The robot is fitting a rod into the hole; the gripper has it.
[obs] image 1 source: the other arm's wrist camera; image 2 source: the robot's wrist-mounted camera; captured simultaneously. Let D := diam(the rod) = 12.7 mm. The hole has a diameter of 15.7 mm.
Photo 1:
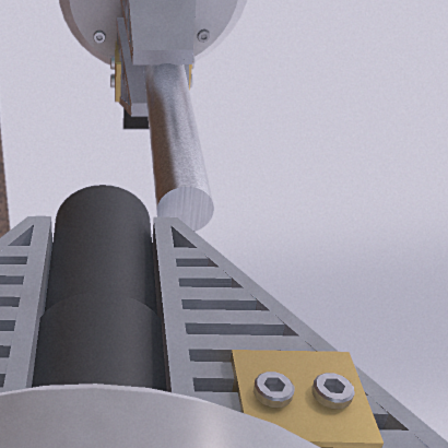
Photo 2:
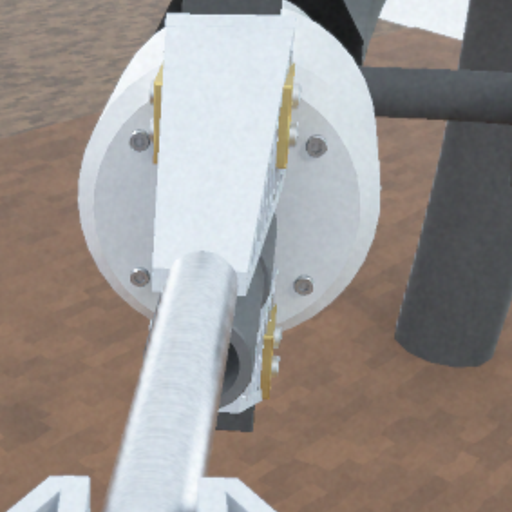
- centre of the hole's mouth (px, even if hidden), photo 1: (102, 224)
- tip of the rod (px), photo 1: (185, 210)
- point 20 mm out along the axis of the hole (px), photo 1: (103, 176)
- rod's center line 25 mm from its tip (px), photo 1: (176, 154)
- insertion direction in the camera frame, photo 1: [-0.05, 0.60, -0.80]
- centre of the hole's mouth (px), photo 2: (197, 364)
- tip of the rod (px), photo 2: (202, 285)
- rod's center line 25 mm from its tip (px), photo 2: (186, 354)
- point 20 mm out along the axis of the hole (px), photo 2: (186, 421)
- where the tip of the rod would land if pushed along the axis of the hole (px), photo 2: (204, 274)
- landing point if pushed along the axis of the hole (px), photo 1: (187, 222)

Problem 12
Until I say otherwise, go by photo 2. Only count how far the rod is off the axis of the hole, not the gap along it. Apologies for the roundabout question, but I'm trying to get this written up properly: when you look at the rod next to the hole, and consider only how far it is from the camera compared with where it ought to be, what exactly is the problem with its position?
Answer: It's too close to the camera

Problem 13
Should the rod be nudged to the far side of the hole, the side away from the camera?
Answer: Yes
